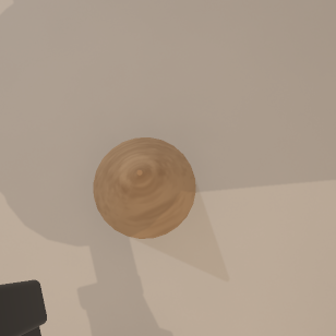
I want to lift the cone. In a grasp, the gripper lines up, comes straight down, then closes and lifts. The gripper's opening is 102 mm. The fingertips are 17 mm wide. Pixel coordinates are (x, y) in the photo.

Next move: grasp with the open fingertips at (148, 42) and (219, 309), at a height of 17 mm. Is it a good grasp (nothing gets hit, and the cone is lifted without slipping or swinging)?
No.
